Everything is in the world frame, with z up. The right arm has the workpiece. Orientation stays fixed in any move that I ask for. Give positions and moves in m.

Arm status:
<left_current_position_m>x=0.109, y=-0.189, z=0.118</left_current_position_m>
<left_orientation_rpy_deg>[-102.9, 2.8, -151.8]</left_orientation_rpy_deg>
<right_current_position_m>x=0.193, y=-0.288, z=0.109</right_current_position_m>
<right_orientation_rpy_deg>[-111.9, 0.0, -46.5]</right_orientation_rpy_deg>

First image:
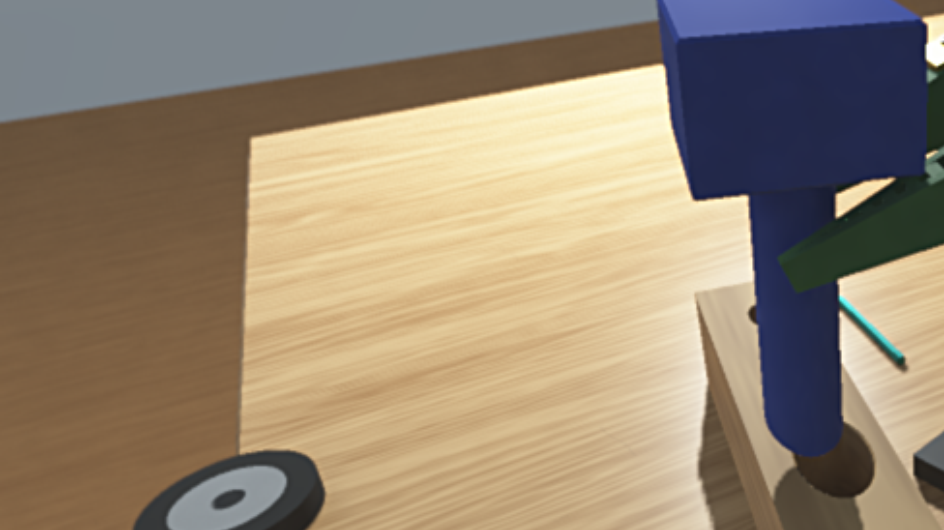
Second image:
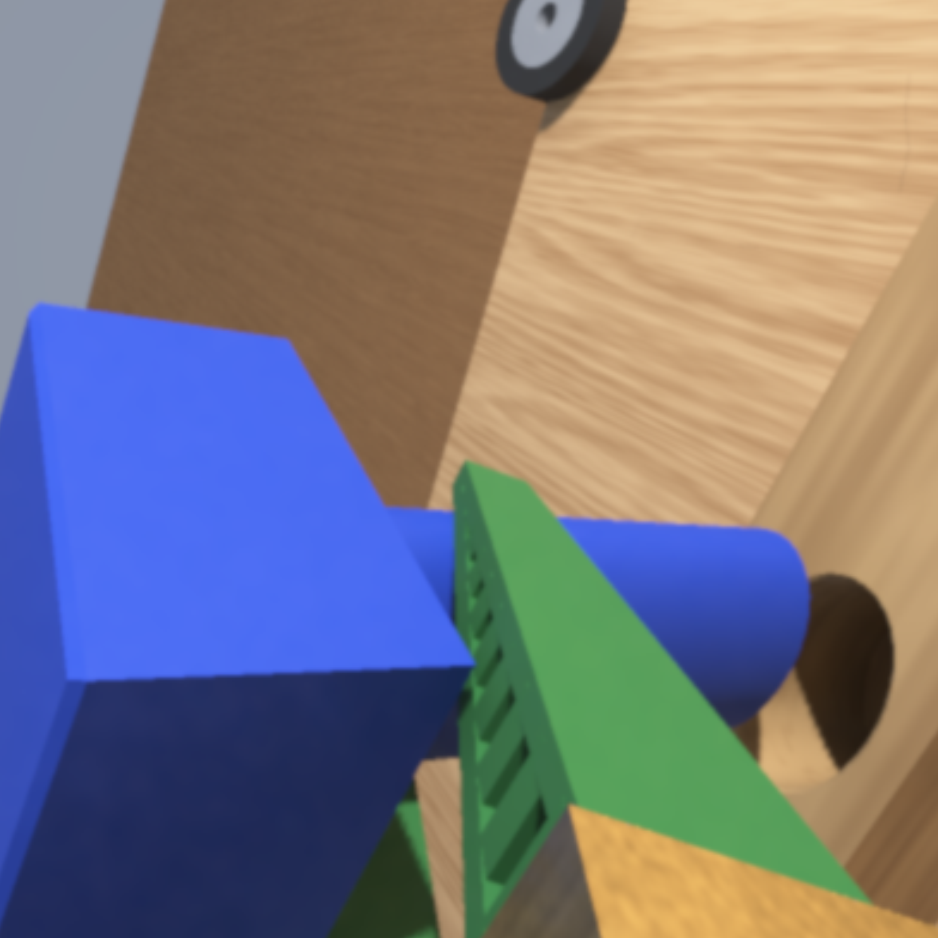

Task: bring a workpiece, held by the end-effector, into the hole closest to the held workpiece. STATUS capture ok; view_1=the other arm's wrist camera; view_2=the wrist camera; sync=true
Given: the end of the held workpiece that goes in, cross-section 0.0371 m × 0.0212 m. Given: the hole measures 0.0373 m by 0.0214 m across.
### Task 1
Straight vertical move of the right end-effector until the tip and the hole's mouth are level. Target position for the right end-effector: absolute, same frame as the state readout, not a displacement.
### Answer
x=0.193, y=-0.288, z=0.097
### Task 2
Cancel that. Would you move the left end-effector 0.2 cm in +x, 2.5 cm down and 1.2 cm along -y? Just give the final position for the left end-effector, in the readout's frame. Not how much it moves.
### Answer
x=0.111, y=-0.201, z=0.093
